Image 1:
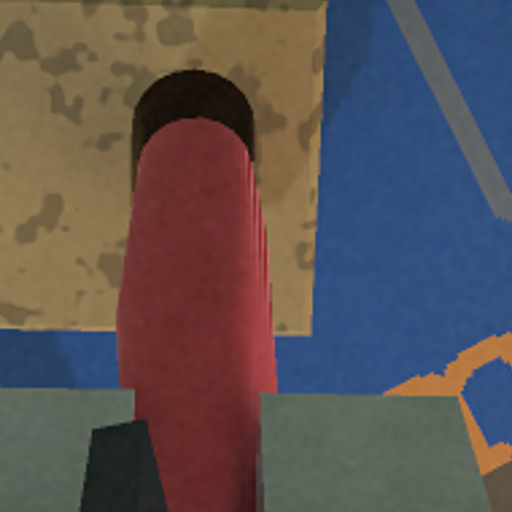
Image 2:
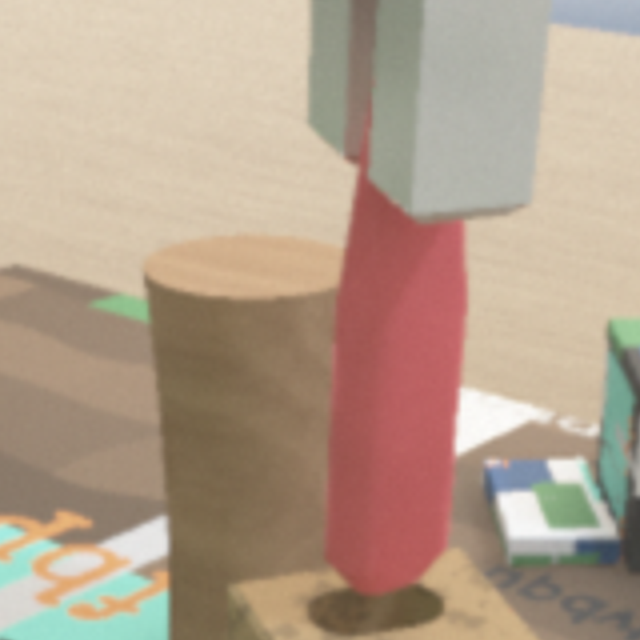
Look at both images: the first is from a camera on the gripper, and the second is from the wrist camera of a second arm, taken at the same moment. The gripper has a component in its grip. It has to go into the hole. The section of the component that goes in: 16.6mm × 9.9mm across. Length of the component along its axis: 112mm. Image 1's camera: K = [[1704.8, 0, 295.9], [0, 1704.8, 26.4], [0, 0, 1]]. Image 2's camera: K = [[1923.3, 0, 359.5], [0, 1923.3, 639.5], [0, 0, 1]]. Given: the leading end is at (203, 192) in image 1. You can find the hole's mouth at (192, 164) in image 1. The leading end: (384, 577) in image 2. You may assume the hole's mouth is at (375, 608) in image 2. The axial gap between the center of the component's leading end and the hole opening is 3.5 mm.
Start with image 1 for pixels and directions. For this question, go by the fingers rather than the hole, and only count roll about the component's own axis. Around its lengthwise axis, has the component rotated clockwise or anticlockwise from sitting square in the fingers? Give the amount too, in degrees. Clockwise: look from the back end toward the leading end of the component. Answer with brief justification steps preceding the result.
Across its leading end, its midline runs from (171, 199) to (236, 186)
Square in the fingers, that would run from (170, 191) to (236, 193)
So it's rolled about 14° anticlockwise
Final answer: anticlockwise, 14°

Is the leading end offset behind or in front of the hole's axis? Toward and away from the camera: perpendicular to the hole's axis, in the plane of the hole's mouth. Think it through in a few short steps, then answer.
Image 1: leading end at (203, 192), hole at (192, 164)
Image 2: leading end at (384, 577), hole at (375, 608)
Let g be the gap along the axis, d the offset away from image 1's camera, and s the offset to the right in image 1
s ≈ 1.1 mm
In image 1 it looks 2.5 mm out along the axis: 0.32 g + 0.95 d - 0.01 s = 2.5
In image 2 it looks 3.9 mm out along the axis: 0.85 g + 0.21 d + 0.48 s = 3.9
Solving: g = 3.6 mm, d = 1.4 mm
Final answer: behind

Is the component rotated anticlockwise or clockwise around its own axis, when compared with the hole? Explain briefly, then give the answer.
Across its leading end, its midline runs from (171, 199) to (236, 186)
Matched to the hole, that would run from (170, 191) to (236, 193)
So it's rolled about 14° anticlockwise
Final answer: anticlockwise
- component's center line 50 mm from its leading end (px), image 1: (195, 467)
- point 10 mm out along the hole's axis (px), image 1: (190, 201)
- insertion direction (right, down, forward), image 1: [-0.04, -0.24, 0.97]
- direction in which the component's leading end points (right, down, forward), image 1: [-0.04, -0.24, 0.97]
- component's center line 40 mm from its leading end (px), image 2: (403, 274)
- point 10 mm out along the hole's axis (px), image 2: (380, 538)
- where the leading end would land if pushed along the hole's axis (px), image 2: (383, 601)
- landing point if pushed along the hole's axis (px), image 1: (204, 179)
